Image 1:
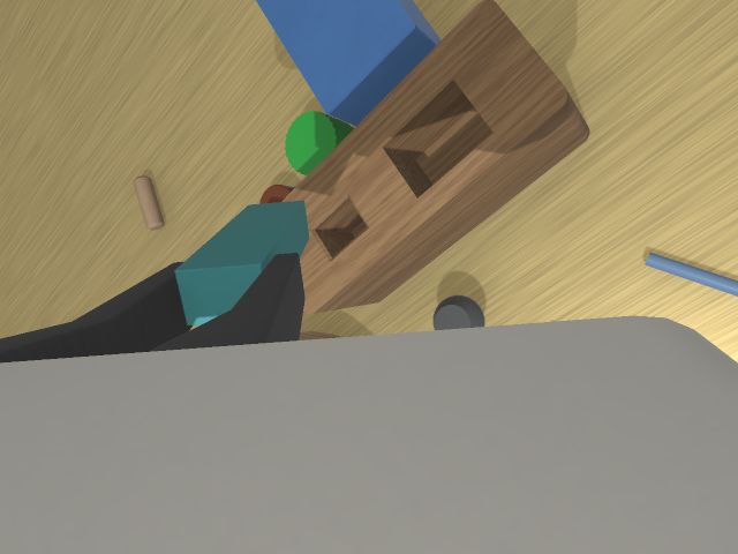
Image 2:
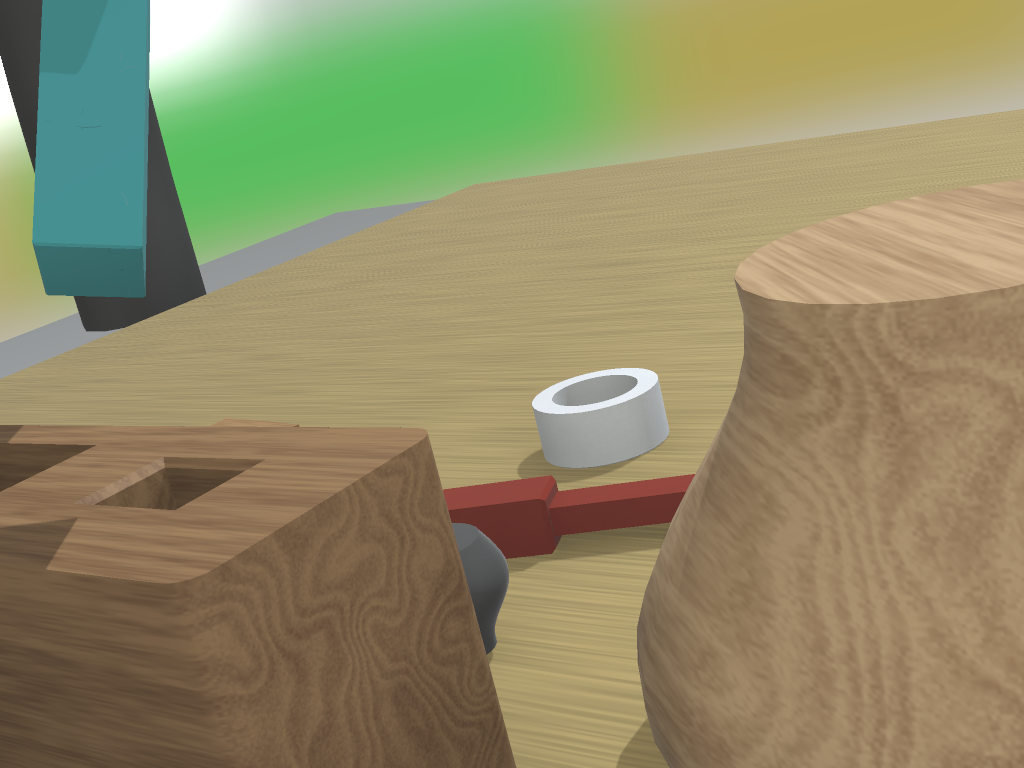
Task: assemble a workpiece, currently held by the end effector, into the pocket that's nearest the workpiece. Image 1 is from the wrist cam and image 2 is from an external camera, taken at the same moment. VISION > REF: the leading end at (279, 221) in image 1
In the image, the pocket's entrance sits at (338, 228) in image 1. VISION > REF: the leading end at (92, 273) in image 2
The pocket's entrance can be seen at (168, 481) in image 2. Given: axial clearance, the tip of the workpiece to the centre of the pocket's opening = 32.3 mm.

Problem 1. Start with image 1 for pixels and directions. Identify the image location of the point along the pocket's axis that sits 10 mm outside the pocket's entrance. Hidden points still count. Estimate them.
(324, 226)

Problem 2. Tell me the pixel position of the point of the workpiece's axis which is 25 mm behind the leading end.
(265, 240)

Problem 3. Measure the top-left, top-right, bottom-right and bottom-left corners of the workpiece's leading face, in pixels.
(248, 204), (304, 200), (309, 237), (255, 242)

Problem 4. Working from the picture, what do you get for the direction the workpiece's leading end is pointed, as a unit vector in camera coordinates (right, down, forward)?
[0.00, -0.36, 0.93]

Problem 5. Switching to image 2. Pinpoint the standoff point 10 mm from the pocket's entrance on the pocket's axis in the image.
(147, 417)

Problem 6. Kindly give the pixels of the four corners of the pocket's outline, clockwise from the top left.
(85, 500), (162, 460), (253, 463), (176, 505)

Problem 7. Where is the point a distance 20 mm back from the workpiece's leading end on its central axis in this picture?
(96, 138)

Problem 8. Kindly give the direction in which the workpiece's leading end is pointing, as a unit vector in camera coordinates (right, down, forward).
[0.06, 0.96, -0.27]

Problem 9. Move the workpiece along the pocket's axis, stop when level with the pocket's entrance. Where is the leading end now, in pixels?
(163, 491)

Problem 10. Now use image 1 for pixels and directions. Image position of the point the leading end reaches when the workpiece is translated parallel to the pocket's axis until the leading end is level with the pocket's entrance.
(330, 225)

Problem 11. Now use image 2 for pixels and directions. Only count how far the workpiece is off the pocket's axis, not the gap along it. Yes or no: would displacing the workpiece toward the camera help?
No

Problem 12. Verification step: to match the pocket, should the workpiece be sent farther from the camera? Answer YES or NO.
YES

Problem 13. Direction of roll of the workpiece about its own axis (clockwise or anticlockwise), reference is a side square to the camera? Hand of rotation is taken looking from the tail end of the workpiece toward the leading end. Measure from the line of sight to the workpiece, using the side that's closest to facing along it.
clockwise

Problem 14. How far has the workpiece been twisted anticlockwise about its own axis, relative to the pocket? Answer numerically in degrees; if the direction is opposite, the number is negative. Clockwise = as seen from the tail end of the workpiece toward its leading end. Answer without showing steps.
-36

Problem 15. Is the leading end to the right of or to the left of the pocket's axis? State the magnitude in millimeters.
1.1 mm left

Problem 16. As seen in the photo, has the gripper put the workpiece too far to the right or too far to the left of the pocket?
It has put it too far to the left.

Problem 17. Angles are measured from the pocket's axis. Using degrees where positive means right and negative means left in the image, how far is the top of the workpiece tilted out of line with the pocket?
18°

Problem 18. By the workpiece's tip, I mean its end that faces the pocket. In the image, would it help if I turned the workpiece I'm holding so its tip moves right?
Yes

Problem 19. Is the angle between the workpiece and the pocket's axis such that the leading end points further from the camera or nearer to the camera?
nearer

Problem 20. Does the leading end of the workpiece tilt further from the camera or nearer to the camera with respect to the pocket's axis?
nearer
